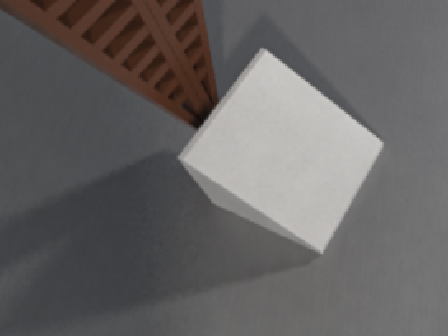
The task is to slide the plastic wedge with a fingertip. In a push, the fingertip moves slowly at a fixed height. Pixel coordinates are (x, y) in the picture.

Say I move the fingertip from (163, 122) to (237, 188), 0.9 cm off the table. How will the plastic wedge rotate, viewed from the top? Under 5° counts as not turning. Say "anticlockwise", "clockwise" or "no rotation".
anticlockwise
